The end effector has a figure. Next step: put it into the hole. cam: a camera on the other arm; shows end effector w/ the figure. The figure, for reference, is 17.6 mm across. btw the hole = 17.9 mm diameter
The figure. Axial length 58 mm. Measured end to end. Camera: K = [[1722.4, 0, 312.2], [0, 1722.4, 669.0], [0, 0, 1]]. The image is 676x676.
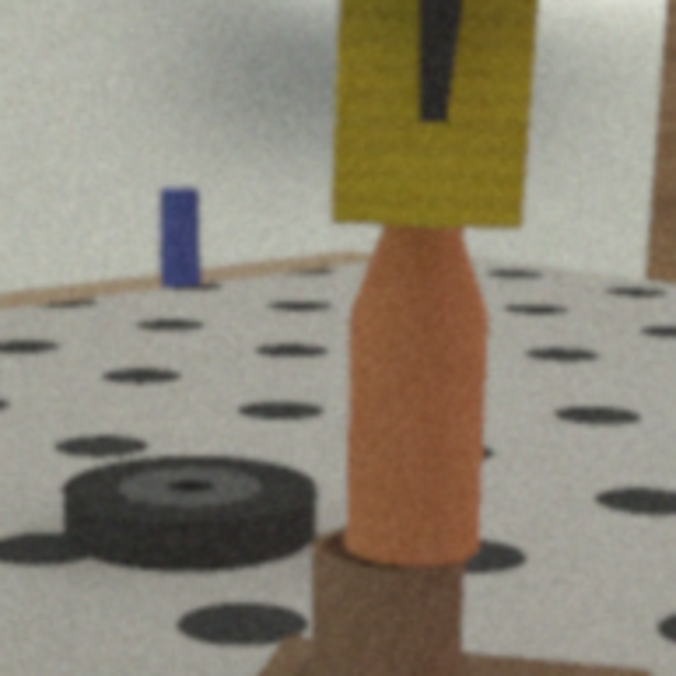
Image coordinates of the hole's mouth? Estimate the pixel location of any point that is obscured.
[389, 545]
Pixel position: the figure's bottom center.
[412, 548]
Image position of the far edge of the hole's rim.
[390, 526]
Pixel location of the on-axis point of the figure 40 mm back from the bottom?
[421, 238]
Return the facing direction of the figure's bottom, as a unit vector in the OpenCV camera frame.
[-0.01, 0.94, 0.33]
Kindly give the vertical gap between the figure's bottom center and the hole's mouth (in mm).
1 mm
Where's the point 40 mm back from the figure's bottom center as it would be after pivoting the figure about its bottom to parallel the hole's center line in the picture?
[422, 239]
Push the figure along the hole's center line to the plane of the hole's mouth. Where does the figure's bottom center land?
[411, 554]
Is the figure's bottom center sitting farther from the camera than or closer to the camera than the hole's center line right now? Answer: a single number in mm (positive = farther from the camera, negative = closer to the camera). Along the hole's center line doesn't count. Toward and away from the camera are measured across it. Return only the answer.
-4
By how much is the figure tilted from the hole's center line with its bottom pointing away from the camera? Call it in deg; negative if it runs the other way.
-2
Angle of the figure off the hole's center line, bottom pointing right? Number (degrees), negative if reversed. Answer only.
0
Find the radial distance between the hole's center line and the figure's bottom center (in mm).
5 mm
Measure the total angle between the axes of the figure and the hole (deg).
2 deg
